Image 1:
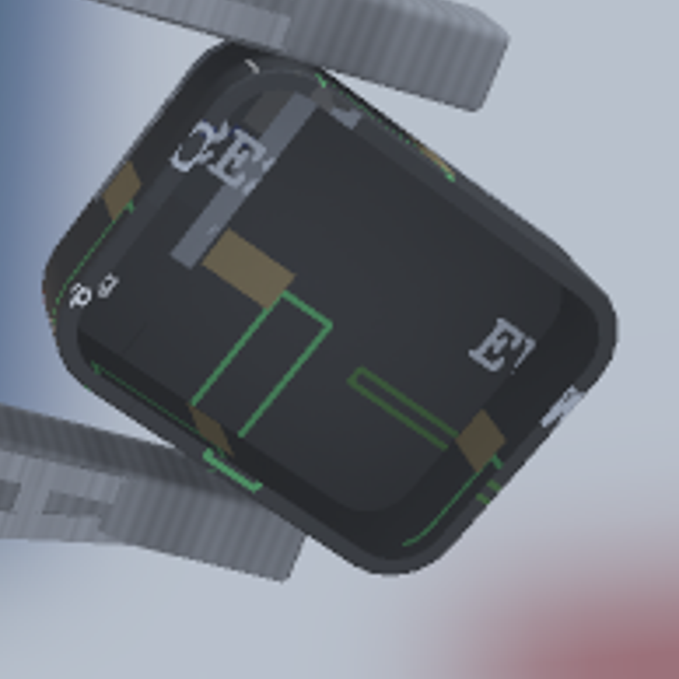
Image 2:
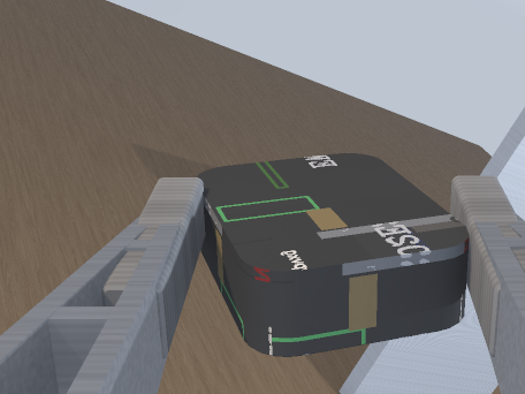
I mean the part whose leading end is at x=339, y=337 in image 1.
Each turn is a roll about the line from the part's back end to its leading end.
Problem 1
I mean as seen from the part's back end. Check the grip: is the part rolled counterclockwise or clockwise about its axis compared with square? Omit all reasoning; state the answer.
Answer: counterclockwise
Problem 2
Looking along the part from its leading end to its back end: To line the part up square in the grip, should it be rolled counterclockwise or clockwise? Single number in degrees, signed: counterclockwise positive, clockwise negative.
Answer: 18.5
